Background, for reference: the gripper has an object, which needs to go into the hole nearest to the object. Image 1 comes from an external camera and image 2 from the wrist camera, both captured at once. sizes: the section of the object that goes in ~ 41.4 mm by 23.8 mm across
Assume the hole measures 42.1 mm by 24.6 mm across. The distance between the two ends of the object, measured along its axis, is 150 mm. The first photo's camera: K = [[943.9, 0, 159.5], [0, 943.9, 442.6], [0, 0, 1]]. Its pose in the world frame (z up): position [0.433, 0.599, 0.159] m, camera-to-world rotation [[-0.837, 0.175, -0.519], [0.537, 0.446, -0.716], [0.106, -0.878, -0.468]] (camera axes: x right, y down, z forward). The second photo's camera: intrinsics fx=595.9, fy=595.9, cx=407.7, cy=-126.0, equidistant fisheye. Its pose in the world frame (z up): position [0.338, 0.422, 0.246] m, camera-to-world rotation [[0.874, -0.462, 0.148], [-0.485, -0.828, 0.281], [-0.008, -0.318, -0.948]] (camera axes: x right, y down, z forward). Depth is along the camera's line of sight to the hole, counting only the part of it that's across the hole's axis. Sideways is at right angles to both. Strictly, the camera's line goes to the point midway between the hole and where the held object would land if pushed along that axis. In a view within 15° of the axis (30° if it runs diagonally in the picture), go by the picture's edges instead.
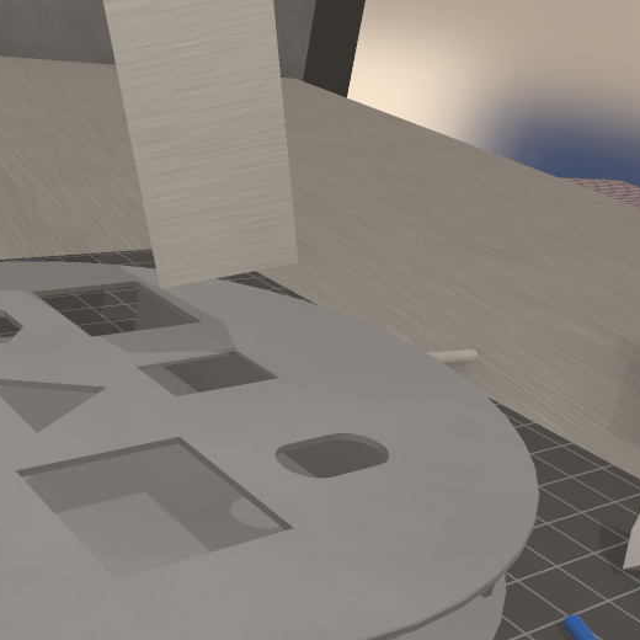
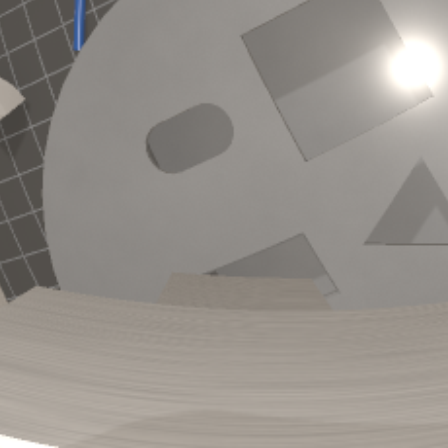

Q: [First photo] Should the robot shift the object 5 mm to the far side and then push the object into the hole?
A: Not yet. Tilt the object's tail end 14.9° right and 11.7° to the far side, pivoting on its tip. Turn it 29.0° counterclockwise, as seen from its tail end. Then make that move, and push it straight in.
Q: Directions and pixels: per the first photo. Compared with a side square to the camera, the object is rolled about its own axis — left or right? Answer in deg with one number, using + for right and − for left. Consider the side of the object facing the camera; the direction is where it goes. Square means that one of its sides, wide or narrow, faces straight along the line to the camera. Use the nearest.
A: +3.2
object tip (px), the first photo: (224, 257)
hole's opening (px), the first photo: (209, 370)
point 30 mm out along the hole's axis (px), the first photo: (221, 283)
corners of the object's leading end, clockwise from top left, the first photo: (155, 253), (284, 228), (298, 262), (160, 289)
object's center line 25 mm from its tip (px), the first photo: (212, 180)
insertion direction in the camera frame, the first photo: [-0.11, 0.88, 0.47]
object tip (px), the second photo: (242, 313)
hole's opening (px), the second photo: (268, 285)
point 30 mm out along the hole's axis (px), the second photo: (247, 315)
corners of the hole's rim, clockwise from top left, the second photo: (204, 275), (302, 235), (336, 291), (238, 330)
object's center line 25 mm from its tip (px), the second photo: (244, 336)
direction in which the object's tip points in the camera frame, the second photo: [-0.28, 0.44, 0.85]
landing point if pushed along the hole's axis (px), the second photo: (271, 273)
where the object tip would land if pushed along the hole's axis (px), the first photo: (207, 376)
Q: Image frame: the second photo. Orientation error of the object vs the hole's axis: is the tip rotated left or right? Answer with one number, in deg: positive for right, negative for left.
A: -9.3
